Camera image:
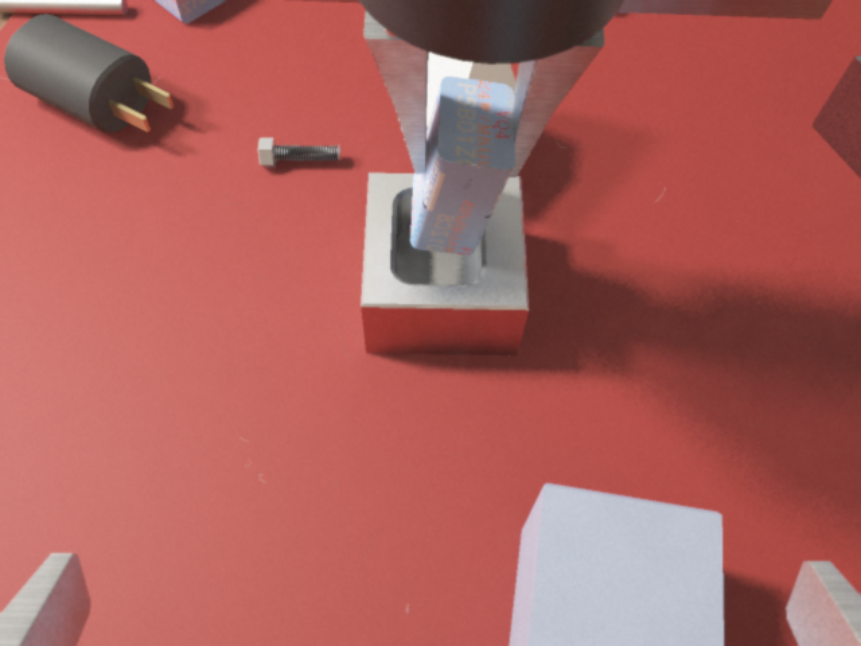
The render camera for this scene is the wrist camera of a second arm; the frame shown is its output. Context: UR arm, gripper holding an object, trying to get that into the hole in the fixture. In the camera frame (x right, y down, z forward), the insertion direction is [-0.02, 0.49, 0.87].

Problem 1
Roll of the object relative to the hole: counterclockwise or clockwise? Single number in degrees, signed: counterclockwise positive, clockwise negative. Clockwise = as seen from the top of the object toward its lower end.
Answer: -1
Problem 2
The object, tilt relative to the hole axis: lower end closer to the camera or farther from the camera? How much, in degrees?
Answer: Farther, 4 degrees
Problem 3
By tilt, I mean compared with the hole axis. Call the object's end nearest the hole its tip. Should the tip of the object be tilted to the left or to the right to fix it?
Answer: The tip should be tilted to the right.
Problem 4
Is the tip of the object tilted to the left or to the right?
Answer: The tip is tilted to the left.
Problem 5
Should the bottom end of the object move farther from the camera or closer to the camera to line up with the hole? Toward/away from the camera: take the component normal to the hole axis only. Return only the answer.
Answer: Closer
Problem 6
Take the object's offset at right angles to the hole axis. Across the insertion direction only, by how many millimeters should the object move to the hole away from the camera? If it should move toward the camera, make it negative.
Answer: -6.2 mm
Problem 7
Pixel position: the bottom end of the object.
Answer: (444, 213)
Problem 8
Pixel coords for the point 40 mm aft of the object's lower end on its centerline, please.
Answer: (475, 127)
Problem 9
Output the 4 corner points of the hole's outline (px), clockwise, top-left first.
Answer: (397, 190), (479, 191), (482, 282), (394, 281)
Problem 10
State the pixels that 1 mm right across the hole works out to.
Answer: 3.4
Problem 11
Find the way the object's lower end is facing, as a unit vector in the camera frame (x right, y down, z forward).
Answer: [-0.18, 0.41, 0.89]
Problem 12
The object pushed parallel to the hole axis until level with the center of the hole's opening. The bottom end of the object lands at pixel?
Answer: (443, 218)
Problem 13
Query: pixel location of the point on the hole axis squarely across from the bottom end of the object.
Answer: (438, 230)
